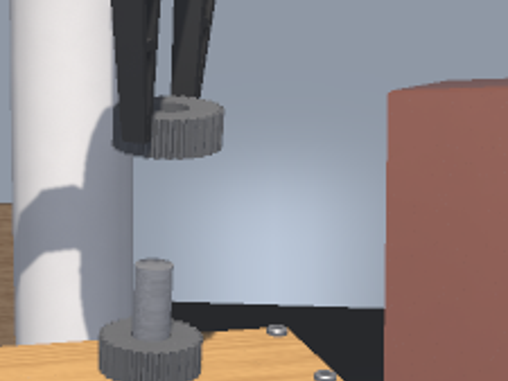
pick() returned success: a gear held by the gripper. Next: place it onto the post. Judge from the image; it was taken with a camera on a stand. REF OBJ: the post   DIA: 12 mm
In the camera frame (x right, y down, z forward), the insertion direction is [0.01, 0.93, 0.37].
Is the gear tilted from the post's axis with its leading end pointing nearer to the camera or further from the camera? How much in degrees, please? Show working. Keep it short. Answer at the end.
If it were straight, the gear would be seen about 76° from end-on
It's seen about 75° from end-on
Its tail end leans 76 - 75 = 1° nearer to the camera, so its leading end points further from the camera
Answer: further, 1°
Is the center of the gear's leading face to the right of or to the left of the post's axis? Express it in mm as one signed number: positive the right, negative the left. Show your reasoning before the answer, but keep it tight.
Leading end at (166, 146), post at (154, 264)
Gap along the axis ≈ 38.3 mm
Pushed straight on, it lands at (160, 264)
Its miss has a component of 6.6 px to the right
Scale that way ≈ 3.22 px/mm
Offset = 6.6 / 3.22 = 2.0 mm
Answer: 2.0
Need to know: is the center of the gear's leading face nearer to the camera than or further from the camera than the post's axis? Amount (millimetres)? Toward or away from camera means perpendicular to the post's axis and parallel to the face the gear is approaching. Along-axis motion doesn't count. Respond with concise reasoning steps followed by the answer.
Leading end at (166, 146), post at (154, 264)
Gap along the axis ≈ 38.3 mm
Pushed straight on, it lands at (160, 264)
Its miss has a component of 0.1 px nearer to the camera
Scale that way ≈ 1.02 px/mm
Offset = 0.1 / 1.02 = 0.1 mm
Answer: nearer, 0.1 mm
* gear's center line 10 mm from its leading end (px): (168, 113)
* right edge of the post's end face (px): (173, 265)
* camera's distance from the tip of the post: 47.2 cm
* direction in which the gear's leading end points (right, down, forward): [0.02, 0.93, 0.38]
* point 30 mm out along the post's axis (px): (158, 171)
